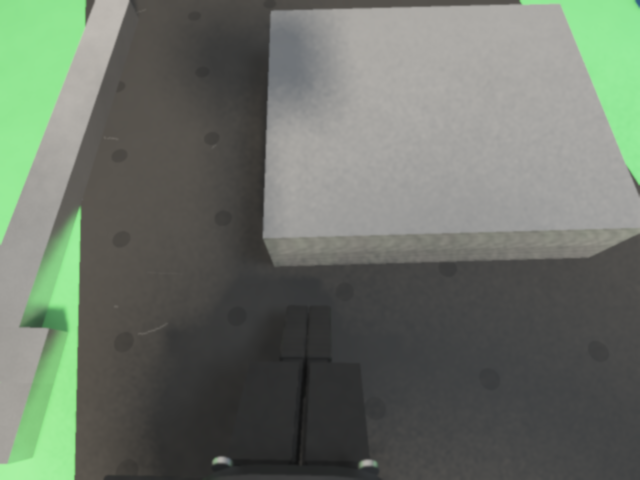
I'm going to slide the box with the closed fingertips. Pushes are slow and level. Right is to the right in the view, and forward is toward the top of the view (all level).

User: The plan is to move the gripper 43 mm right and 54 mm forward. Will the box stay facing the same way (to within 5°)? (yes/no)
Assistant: yes

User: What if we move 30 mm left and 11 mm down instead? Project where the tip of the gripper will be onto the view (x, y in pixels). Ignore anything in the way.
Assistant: [245, 329]

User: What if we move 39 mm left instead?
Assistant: [218, 325]
